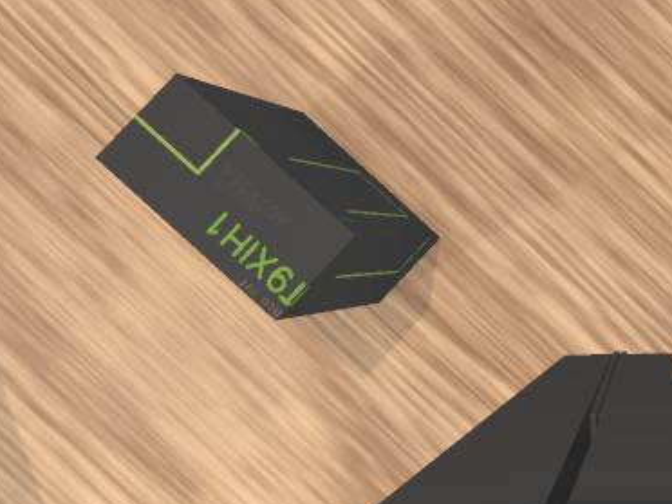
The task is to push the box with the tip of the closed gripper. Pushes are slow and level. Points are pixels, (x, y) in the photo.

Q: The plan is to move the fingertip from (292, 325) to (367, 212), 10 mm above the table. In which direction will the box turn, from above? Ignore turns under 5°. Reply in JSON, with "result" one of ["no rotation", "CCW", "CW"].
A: {"result": "CCW"}
